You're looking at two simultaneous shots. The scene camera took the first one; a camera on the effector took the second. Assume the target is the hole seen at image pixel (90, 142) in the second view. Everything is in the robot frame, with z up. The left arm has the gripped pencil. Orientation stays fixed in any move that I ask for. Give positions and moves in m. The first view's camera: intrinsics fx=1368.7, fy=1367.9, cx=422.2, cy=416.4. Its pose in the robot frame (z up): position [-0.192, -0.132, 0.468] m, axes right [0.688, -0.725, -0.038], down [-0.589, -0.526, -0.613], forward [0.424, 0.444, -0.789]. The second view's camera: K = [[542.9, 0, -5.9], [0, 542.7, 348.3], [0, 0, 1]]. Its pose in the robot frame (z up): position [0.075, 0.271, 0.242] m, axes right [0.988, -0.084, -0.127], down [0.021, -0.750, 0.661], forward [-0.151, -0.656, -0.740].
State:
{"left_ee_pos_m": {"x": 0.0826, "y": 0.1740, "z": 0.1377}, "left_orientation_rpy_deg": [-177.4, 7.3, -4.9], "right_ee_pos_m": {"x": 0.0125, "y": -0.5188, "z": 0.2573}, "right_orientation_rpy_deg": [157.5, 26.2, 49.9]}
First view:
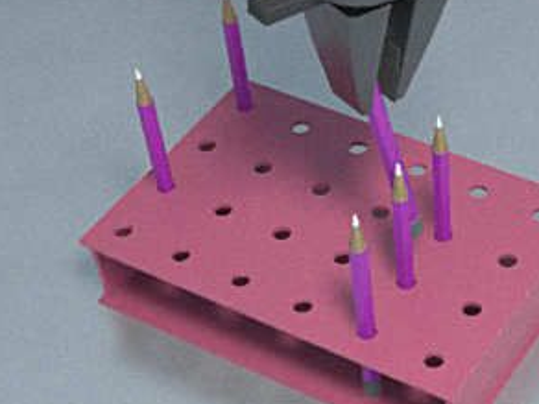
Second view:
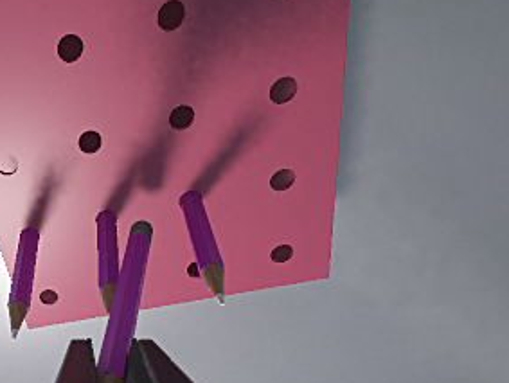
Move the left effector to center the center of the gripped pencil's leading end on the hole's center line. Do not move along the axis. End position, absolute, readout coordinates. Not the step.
{"x": 0.0632, "y": 0.2001, "z": 0.1377}
